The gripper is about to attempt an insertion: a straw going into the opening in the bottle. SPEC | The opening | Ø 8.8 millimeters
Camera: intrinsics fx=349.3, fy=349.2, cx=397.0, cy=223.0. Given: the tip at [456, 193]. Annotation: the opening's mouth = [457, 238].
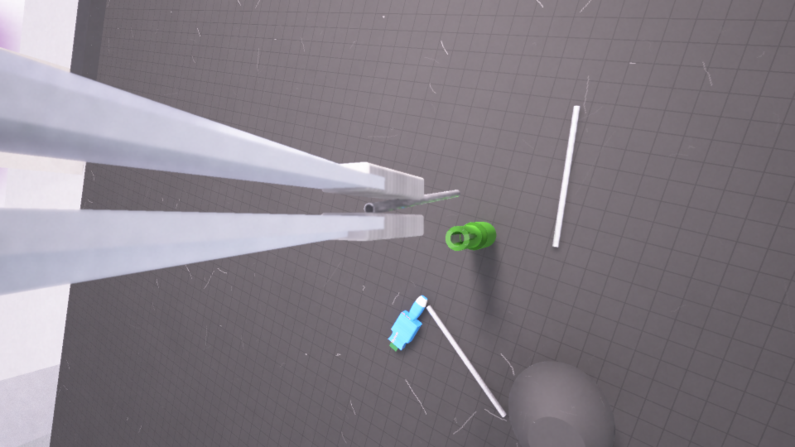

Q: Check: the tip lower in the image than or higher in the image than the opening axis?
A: higher

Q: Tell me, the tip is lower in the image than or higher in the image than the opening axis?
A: higher

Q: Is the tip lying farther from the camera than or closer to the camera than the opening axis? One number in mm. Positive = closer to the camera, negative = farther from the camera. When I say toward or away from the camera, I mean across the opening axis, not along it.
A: 0.8

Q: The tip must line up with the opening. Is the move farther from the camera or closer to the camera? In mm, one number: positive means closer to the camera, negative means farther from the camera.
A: -0.8

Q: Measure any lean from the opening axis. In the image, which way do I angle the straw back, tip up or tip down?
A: Tip down

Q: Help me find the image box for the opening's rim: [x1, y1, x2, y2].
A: [450, 231, 464, 245]

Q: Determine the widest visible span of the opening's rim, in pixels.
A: 15 px

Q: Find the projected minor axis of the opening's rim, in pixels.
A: 14 px

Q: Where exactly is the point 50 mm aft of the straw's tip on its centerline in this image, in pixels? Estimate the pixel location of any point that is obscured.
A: [423, 199]

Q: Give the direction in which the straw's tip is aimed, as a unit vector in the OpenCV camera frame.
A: [0.46, -0.13, 0.88]

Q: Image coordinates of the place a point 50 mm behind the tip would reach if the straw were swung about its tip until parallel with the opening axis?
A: [423, 185]

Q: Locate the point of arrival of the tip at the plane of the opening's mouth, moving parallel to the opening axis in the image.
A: [460, 194]
